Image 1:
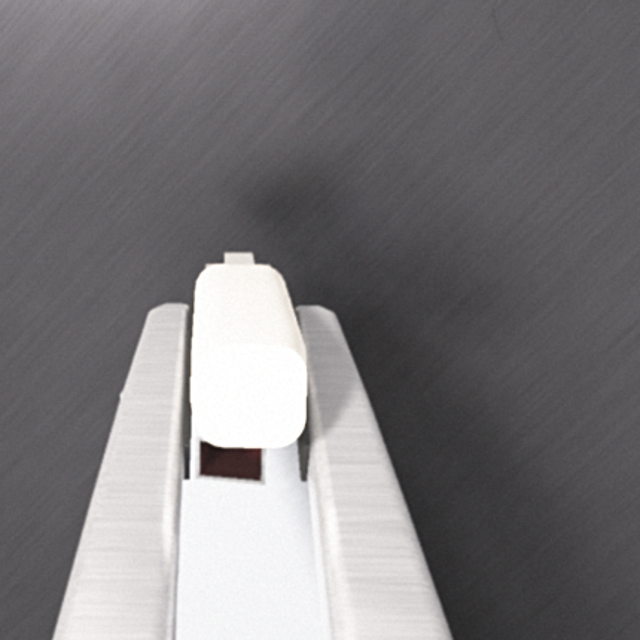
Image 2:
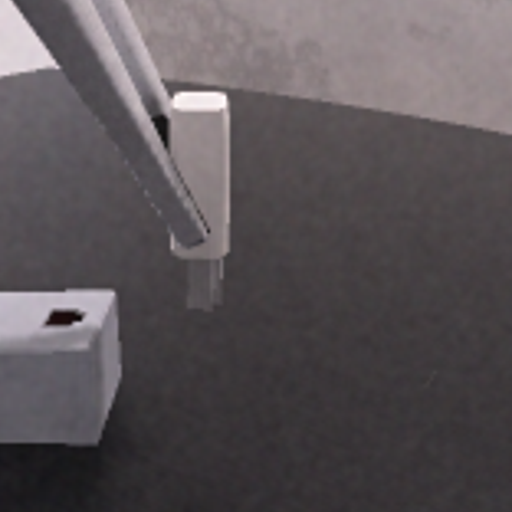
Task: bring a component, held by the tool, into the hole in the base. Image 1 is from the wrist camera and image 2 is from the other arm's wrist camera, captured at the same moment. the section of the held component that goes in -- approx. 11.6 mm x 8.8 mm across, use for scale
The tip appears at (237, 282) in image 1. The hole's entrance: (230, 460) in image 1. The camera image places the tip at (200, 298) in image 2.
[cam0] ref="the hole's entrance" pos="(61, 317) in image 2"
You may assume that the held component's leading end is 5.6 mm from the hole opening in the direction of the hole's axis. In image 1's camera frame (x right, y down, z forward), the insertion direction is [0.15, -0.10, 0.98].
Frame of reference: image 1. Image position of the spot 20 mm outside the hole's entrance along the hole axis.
(214, 518)
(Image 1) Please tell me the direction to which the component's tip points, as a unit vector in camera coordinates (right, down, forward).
[-0.01, -0.06, 1.00]
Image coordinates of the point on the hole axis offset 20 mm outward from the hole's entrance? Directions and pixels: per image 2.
(55, 246)
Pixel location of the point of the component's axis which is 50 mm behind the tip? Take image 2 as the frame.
(199, 117)
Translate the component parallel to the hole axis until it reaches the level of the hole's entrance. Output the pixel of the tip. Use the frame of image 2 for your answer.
(201, 318)
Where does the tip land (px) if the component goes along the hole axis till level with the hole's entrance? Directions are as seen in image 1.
(241, 273)
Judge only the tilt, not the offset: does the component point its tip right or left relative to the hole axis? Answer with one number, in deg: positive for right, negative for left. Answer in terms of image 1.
-8
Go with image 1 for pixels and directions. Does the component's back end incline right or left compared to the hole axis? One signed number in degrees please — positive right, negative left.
8
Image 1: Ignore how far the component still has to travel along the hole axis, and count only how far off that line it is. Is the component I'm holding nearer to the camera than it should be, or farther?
It's nearer than it should be.
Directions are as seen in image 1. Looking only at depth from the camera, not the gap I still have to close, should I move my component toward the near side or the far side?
Toward the far side.
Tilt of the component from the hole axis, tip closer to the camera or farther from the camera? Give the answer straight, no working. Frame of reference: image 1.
Farther
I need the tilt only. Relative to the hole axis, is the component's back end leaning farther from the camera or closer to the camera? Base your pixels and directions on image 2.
Closer
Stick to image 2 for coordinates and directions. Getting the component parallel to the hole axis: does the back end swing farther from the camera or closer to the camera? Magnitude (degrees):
Farther, 9°
